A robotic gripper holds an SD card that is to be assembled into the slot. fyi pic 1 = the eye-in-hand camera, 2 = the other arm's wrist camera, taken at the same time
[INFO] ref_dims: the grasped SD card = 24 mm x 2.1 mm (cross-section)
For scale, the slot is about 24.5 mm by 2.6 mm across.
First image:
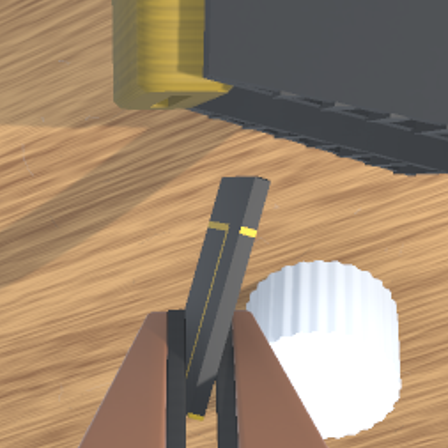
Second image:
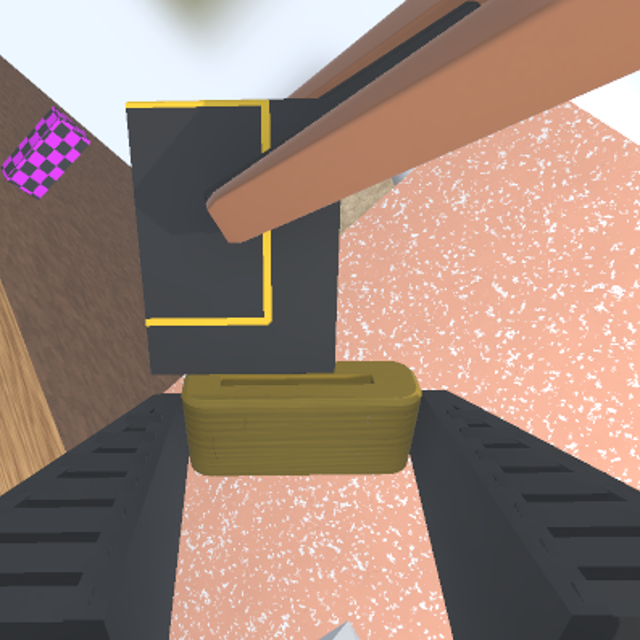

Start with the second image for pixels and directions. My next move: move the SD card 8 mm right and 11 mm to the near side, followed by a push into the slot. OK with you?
Not yet. That move goes the wrong way. Swing the SD card's tail end 16 degrees to the near side, pivoting on its leading end. Shift the SD card 8 mm right and 11 mm to the far side. Then slide it straight in.

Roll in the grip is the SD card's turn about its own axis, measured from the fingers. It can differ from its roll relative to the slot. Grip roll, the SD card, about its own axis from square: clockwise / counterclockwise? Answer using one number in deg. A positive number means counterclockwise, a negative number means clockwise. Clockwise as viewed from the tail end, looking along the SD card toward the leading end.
-10
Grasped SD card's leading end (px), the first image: (245, 178)
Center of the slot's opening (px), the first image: (170, 101)
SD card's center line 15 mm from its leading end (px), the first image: (215, 284)
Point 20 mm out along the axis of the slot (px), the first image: (172, 257)
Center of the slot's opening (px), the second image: (296, 380)
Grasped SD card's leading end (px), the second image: (242, 371)
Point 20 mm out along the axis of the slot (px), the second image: (300, 263)
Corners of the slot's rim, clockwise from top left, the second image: (221, 376), (371, 374), (374, 383), (220, 385)
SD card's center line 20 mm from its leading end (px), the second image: (238, 213)
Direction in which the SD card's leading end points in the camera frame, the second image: [0.01, 0.94, 0.35]
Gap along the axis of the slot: 10 mm
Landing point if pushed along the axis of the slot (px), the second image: (245, 427)
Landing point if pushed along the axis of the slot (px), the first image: (244, 105)
